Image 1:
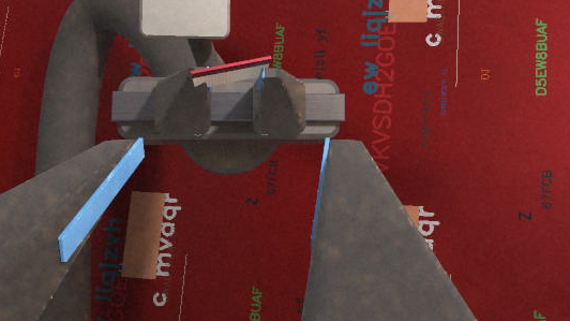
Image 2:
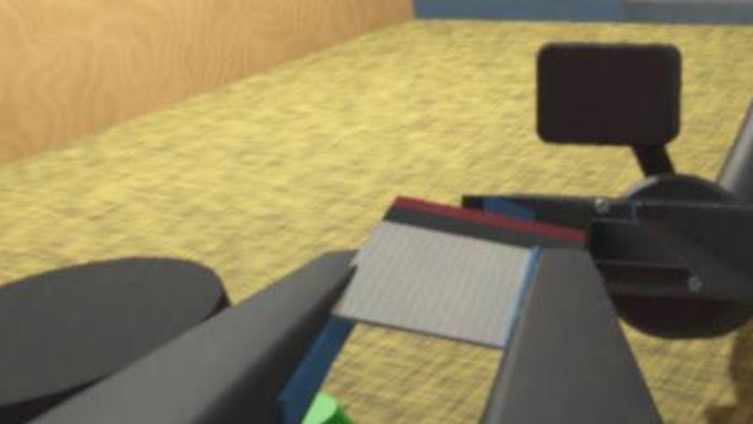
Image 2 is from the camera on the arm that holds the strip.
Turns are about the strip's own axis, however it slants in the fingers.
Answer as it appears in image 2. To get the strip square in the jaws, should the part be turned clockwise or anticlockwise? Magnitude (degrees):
12° anticlockwise
